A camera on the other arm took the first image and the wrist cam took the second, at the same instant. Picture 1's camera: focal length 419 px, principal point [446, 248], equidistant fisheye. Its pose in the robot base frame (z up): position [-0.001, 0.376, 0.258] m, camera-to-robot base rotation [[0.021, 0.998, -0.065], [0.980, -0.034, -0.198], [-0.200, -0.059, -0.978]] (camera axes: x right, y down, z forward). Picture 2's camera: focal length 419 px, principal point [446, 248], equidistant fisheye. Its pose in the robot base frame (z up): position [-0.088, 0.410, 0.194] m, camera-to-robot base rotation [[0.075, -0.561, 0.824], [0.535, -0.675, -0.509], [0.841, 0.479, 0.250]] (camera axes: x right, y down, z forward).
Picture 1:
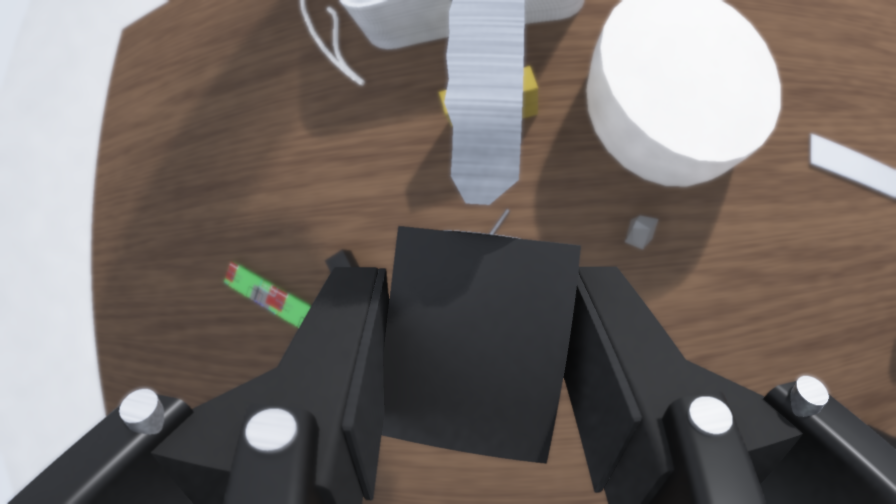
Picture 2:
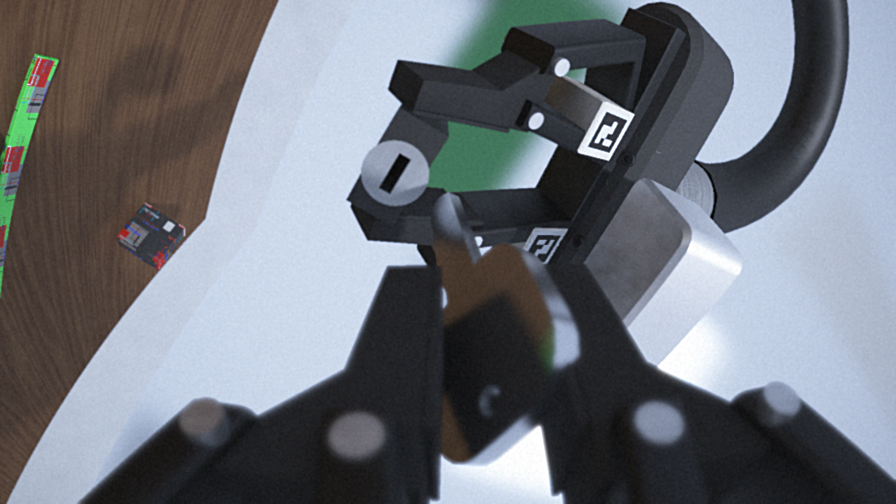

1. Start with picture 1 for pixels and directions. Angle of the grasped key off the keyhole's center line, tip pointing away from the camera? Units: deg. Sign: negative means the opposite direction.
11
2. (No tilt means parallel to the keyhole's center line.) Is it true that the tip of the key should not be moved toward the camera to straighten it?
No
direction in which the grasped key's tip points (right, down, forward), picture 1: [-0.05, 0.99, 0.16]
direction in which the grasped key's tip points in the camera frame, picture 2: [-0.16, -0.57, 0.81]
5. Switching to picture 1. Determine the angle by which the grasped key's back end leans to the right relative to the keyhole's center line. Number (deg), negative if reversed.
-3
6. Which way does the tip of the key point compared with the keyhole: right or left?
Right
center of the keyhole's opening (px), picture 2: [394, 173]
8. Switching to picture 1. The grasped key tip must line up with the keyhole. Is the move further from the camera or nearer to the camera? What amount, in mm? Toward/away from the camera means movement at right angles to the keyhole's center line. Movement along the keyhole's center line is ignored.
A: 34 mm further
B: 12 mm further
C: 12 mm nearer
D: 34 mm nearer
B
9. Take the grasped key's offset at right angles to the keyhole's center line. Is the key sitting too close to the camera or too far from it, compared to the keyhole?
Too close
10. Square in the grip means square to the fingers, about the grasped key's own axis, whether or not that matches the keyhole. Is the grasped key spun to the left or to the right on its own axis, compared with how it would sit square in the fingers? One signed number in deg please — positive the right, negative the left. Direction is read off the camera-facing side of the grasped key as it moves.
-31
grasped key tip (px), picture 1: [478, 203]
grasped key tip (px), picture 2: [440, 204]
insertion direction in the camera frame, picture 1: [-0.12, 0.99, -0.03]
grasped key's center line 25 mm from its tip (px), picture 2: [463, 277]
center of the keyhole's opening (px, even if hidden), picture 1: [484, 237]
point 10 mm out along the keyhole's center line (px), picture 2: [389, 189]
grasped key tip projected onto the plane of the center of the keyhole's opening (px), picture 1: [475, 229]
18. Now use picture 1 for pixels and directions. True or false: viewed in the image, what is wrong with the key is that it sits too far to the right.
False
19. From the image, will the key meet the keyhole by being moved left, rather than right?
No
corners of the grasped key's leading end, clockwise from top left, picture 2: [438, 197], [448, 202], [442, 211], [432, 207]
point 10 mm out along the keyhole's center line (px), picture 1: [492, 169]
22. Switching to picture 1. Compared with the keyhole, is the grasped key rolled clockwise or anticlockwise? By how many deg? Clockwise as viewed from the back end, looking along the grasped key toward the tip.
3° anticlockwise
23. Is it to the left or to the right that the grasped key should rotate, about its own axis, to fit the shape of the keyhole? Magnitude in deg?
3° left
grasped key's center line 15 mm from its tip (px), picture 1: [484, 75]
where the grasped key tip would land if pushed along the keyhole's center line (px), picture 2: [440, 199]
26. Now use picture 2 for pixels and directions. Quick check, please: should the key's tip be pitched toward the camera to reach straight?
No
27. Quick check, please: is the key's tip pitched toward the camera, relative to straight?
Yes
